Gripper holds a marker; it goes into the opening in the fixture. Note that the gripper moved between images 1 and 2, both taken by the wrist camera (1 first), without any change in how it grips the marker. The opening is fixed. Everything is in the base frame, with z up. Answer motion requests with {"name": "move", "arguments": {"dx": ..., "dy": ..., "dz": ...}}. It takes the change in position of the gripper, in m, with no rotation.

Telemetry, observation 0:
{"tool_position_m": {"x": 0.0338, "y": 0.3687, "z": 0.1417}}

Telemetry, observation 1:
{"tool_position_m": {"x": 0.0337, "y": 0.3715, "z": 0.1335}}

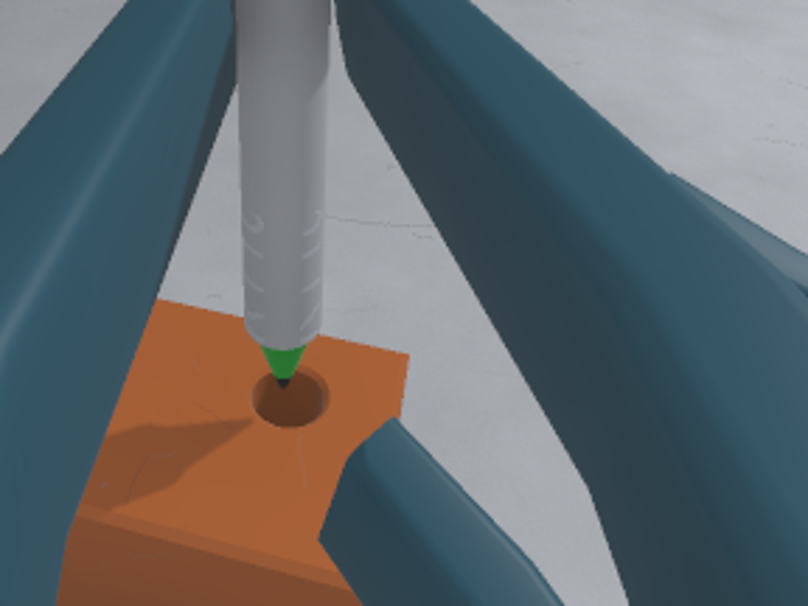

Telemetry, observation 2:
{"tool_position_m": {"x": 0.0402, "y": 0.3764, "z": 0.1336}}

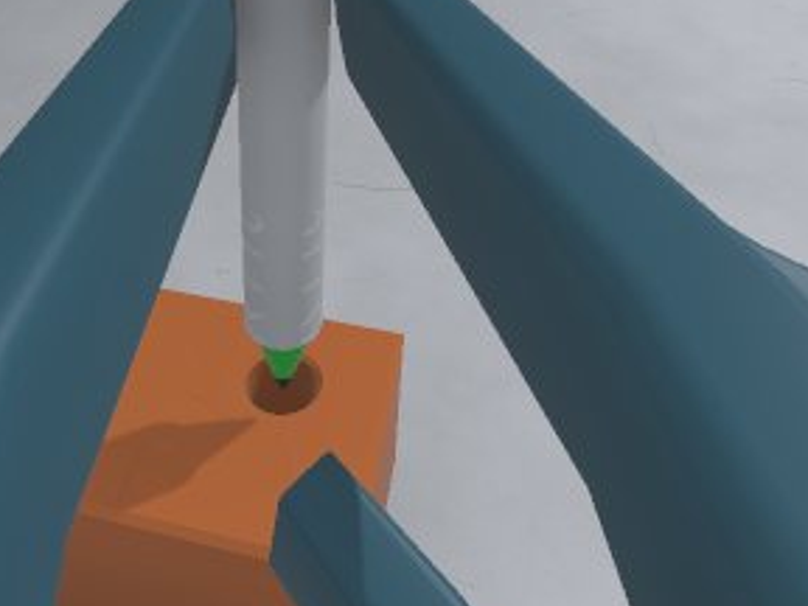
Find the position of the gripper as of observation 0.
{"x": 0.0338, "y": 0.3687, "z": 0.1417}
